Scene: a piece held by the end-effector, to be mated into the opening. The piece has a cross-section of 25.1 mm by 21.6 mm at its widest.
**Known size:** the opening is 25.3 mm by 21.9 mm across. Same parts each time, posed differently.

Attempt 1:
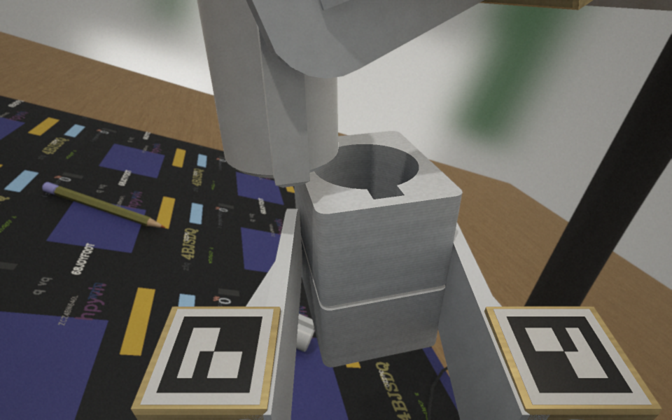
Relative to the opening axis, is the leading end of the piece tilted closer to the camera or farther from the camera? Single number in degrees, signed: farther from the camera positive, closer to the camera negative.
0
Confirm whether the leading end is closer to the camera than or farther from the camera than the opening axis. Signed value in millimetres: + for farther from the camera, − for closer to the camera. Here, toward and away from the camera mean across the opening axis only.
-3
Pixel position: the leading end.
(282, 155)
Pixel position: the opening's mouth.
(365, 164)
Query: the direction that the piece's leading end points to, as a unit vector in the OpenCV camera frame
[0.02, 0.85, 0.53]

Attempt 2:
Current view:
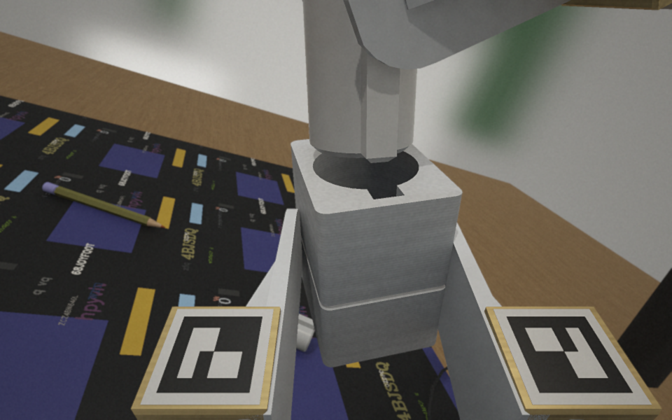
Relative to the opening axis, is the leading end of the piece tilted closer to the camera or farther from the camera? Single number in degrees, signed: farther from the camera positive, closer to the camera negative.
-9
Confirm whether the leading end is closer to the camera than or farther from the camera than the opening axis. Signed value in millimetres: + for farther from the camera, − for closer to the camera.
4
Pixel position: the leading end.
(360, 145)
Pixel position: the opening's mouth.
(365, 164)
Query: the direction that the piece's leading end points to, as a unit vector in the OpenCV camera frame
[0.03, 0.92, 0.39]

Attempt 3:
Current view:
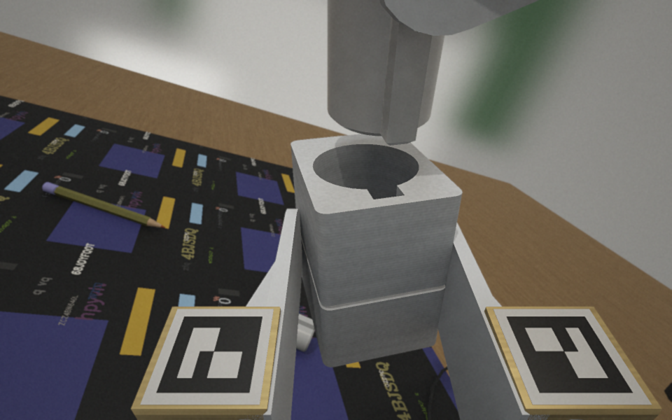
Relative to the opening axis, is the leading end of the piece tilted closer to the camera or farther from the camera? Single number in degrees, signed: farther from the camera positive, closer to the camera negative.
7
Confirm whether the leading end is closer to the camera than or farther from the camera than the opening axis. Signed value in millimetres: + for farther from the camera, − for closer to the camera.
8
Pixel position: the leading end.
(378, 114)
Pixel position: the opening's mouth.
(365, 164)
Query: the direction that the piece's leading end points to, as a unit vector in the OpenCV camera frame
[-0.01, 0.78, 0.63]

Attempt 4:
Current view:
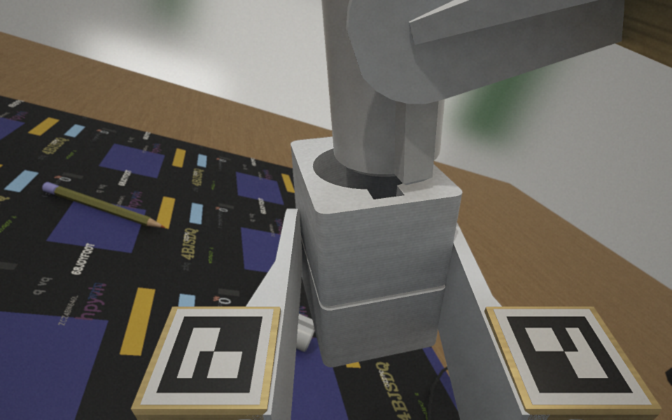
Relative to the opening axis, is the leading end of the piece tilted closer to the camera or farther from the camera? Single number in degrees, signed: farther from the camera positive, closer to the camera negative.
3
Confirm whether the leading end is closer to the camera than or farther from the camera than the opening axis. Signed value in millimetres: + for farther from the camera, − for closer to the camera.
2
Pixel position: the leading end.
(386, 153)
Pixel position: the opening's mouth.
(365, 164)
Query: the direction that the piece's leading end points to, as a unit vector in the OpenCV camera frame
[0.08, 0.82, 0.57]

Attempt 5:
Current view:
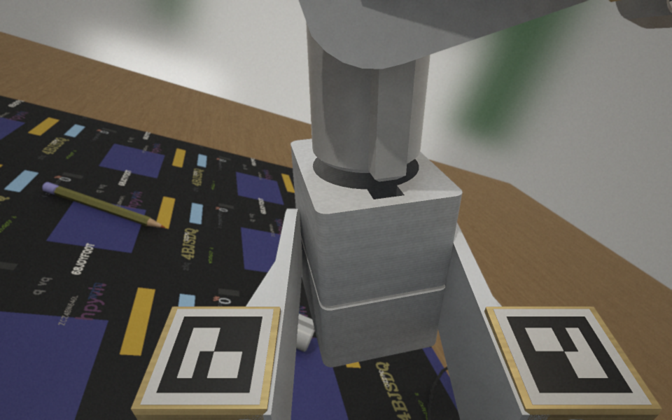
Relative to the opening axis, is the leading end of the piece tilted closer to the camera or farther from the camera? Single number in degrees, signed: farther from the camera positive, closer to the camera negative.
0
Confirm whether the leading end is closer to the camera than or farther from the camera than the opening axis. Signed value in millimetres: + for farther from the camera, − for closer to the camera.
0
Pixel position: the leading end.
(365, 152)
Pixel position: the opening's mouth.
(365, 164)
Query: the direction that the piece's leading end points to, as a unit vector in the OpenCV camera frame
[0.02, 0.85, 0.52]

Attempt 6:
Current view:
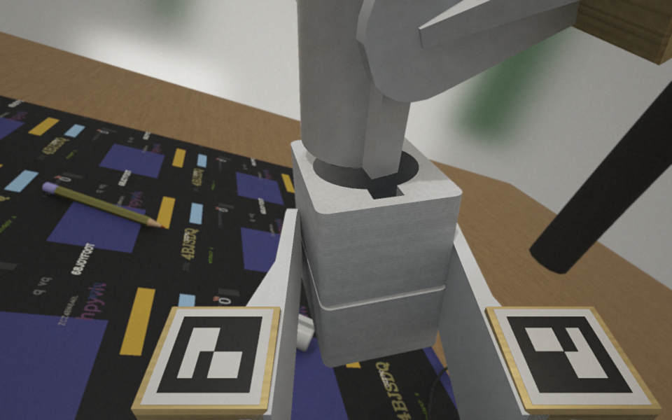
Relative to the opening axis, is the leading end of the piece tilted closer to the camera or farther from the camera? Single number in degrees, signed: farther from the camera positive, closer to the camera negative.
13
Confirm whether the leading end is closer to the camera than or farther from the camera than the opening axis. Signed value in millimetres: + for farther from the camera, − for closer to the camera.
5
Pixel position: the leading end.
(351, 140)
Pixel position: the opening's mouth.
(365, 164)
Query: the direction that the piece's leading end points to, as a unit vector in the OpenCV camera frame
[-0.03, 0.71, 0.71]

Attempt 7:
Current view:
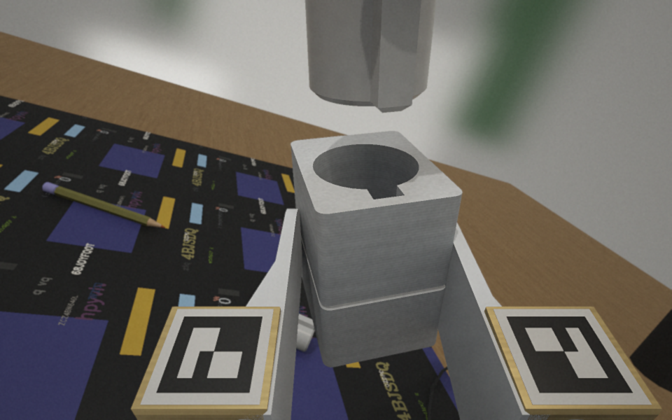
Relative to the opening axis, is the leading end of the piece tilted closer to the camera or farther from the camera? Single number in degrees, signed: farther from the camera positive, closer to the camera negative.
0
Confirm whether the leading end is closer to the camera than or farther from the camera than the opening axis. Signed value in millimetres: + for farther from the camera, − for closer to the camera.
0
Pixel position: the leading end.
(367, 91)
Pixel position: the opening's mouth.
(365, 164)
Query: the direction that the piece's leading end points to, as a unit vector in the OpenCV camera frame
[0.02, 0.85, 0.53]

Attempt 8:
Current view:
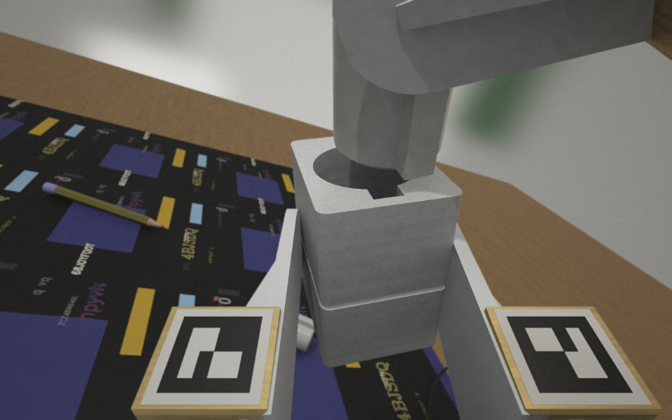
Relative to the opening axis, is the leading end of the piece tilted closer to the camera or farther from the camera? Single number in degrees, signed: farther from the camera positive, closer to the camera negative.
9
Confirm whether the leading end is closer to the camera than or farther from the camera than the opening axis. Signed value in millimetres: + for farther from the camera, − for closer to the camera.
1
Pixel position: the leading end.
(386, 143)
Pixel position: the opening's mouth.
(365, 164)
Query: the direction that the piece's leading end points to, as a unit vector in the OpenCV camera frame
[0.01, 0.76, 0.65]
